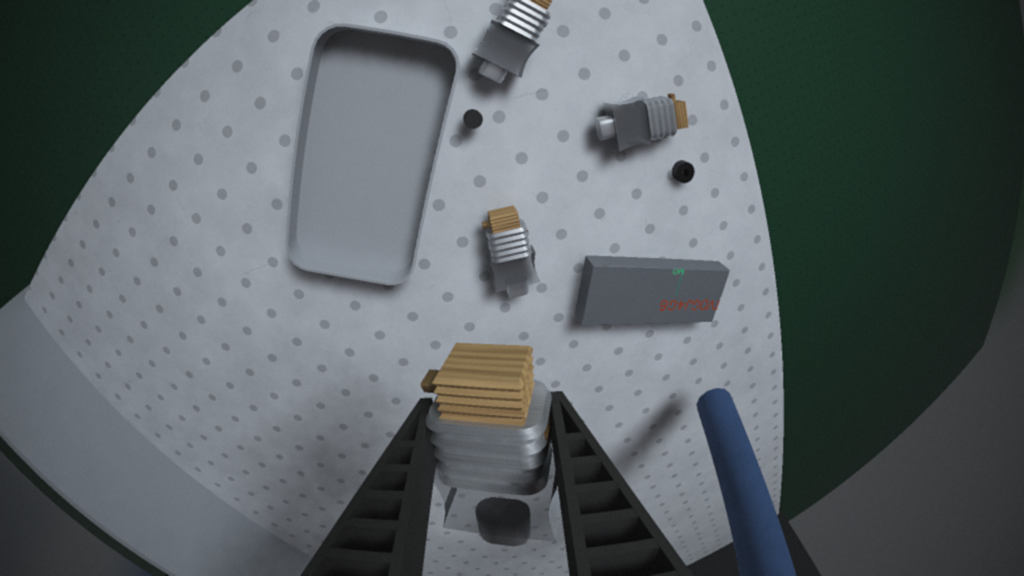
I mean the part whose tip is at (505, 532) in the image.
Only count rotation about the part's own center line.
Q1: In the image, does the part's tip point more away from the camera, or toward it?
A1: away
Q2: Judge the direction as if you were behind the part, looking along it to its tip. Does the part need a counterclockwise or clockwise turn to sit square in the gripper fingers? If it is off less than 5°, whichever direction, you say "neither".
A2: counterclockwise
